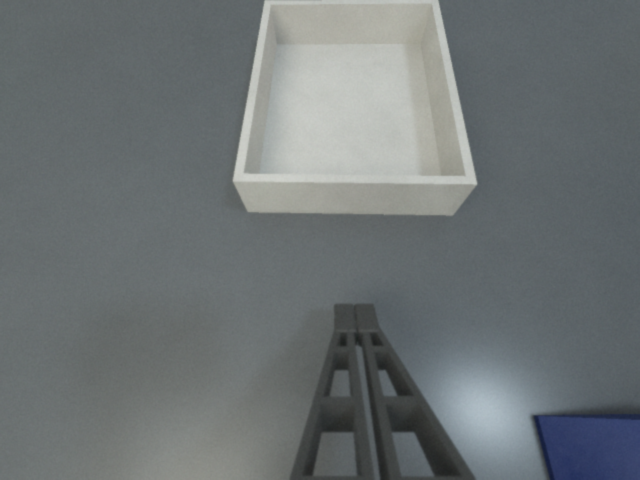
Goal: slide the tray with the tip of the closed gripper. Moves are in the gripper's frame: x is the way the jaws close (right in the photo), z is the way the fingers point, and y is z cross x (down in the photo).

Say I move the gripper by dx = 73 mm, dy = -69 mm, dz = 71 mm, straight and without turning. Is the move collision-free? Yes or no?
No

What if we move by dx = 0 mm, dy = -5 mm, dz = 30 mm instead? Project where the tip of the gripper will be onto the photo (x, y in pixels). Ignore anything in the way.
[348, 261]

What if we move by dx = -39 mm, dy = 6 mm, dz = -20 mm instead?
[240, 363]
